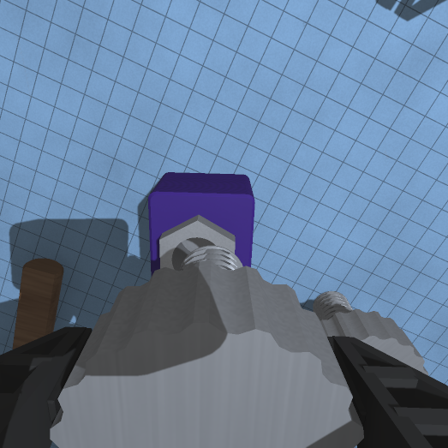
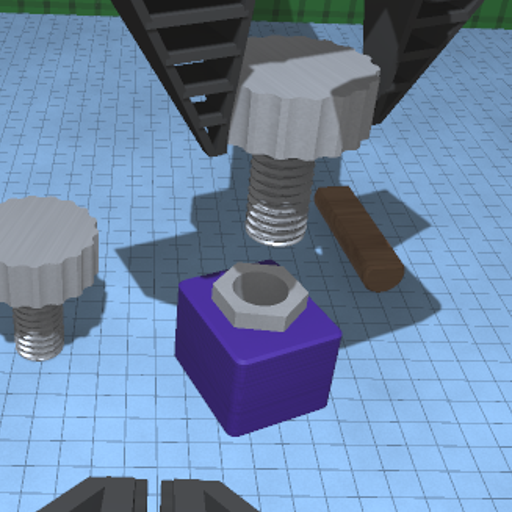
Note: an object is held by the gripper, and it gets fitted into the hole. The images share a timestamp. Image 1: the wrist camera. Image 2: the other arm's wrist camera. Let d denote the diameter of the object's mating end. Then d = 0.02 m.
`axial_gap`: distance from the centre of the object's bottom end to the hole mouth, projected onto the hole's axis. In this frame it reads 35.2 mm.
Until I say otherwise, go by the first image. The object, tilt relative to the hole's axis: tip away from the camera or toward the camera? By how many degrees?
0 degrees
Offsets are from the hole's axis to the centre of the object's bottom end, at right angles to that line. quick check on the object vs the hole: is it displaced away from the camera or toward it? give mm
toward the camera, 14 mm
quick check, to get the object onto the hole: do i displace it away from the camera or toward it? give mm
away from the camera, 14 mm
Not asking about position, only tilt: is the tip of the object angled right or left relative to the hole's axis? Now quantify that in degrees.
Left, 1 degree
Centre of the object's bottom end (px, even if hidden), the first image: [211, 273]
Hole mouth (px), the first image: [197, 260]
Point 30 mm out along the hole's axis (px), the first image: [190, 302]
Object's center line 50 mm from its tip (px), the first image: [207, 415]
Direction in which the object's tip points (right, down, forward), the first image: [0.01, -0.34, 0.94]
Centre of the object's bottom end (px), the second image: [274, 230]
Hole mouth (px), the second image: [260, 288]
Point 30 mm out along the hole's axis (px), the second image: [270, 218]
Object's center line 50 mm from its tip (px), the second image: [291, 87]
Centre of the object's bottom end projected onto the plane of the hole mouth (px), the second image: [262, 315]
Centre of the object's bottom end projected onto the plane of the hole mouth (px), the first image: [215, 230]
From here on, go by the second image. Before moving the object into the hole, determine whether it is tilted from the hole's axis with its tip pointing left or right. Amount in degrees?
Right, 1 degree
